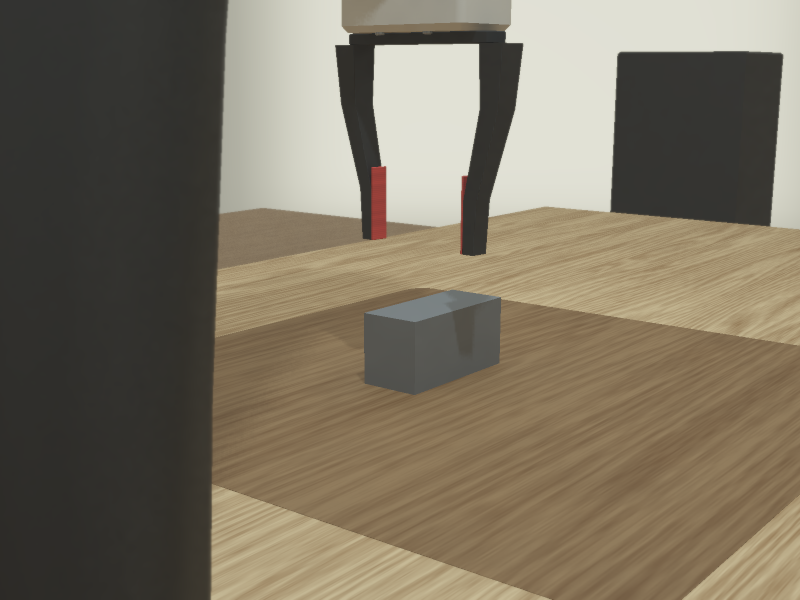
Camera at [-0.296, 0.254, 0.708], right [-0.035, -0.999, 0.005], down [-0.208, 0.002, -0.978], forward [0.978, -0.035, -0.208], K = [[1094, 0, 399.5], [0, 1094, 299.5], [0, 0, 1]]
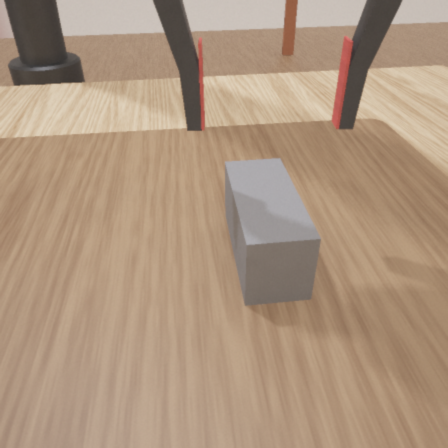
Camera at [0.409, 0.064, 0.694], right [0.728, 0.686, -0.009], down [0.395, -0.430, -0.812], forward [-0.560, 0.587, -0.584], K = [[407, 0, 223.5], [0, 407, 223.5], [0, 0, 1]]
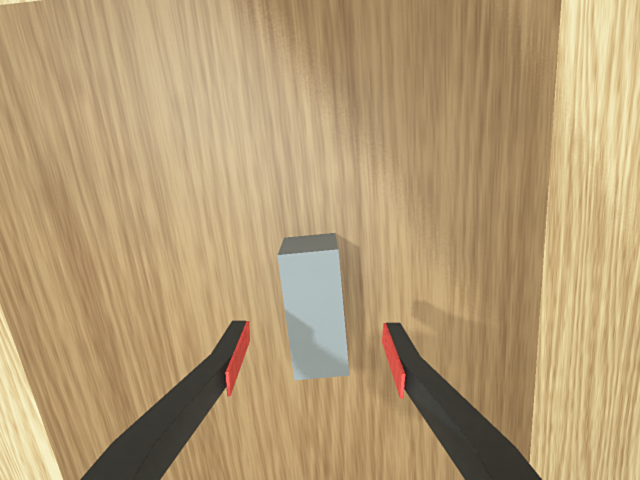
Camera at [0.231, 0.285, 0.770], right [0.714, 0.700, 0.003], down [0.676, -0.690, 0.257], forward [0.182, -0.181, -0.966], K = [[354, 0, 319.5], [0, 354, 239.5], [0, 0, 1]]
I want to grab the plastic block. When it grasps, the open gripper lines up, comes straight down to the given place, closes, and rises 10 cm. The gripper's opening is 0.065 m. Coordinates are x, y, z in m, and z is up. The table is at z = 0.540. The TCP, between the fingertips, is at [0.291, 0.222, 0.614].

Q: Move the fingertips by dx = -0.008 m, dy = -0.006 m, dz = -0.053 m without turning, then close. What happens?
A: It's held firmly, and lifts cleanly.

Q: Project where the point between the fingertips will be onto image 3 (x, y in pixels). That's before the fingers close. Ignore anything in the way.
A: [301, 287]

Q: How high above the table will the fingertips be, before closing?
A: 0.021 m
